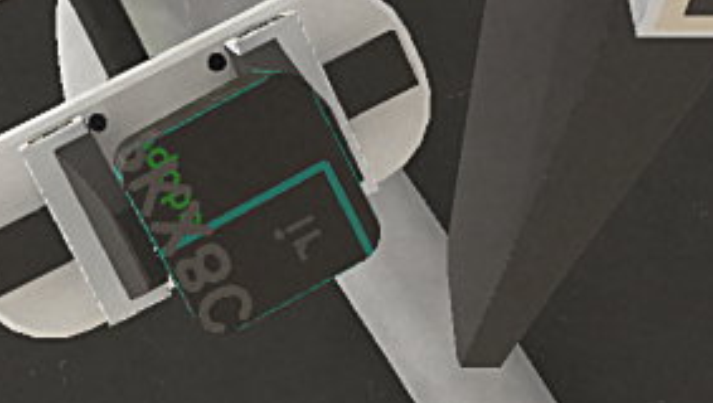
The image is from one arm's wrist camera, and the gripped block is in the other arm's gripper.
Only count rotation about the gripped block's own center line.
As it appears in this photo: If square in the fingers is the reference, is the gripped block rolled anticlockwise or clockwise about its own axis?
anticlockwise

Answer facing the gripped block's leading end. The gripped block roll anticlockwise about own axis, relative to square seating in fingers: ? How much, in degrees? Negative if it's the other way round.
2

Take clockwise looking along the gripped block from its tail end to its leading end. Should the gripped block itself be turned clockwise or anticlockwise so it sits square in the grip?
anticlockwise

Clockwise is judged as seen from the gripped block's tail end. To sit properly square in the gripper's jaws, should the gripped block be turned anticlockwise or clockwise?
anticlockwise
